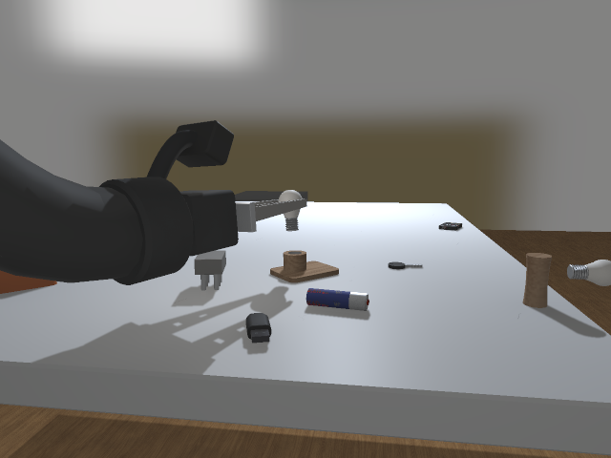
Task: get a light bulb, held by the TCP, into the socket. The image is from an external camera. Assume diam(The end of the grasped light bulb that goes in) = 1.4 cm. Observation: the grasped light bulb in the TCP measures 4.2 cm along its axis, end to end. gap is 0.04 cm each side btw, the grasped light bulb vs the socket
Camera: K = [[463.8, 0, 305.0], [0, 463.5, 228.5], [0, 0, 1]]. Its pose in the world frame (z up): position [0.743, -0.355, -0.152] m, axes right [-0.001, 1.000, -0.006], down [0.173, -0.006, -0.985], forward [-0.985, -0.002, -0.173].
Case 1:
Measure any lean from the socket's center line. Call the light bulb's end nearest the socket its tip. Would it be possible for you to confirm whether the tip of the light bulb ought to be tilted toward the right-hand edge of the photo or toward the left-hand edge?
It ought to be tilted toward the left-hand edge.
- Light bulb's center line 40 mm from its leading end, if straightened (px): (291, 192)
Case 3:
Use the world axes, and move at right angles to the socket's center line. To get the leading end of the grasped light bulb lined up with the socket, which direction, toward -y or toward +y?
+y
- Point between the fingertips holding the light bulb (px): (294, 202)
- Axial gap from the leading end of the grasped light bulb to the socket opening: 23.7 mm
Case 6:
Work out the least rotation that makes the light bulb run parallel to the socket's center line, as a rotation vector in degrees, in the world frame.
[-3, 2, 0]
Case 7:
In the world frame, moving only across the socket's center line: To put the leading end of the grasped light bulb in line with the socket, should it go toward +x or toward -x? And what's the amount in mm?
Can't tell exactly from this view: probably between 14.0 mm -x and 6.0 mm +x. A closer look or another angle would help.
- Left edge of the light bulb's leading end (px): (285, 230)
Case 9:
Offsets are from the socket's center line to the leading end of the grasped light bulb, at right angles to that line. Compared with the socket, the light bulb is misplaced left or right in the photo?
Left
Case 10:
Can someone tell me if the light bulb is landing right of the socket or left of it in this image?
It's landing left of it.
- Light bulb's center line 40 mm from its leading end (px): (289, 192)
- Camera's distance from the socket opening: 48.7 cm
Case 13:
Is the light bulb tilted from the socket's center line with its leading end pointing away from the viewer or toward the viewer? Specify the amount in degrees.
Toward, 2 degrees
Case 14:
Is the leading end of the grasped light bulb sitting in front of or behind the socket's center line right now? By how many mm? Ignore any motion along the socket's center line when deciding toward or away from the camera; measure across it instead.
Can't tell exactly from this view: somewhere between 7.0 mm in front and 13.0 mm behind. I'd look again from closer, or from another side.
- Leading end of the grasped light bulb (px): (292, 230)
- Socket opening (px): (294, 252)
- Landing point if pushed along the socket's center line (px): (292, 252)
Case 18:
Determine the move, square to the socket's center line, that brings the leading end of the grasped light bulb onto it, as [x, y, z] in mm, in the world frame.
[1.9, 2.5, 0.0]
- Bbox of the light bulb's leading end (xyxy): [285, 229, 298, 231]
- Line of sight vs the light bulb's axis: 82 degrees
